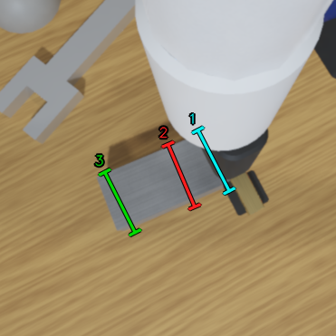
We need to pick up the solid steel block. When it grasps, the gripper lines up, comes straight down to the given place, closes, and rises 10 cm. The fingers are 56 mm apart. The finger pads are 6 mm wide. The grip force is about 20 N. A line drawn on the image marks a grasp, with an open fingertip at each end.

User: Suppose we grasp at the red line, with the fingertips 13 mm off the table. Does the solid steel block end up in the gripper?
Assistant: Yes.
